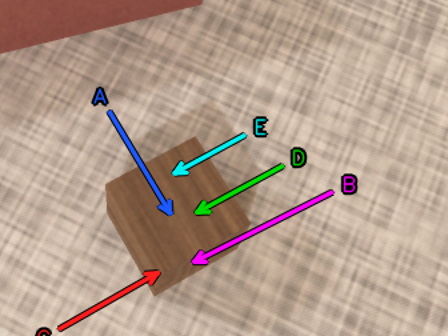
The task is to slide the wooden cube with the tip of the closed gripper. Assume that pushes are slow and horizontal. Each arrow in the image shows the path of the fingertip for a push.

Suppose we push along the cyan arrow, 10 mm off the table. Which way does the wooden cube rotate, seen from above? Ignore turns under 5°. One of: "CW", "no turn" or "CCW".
CCW
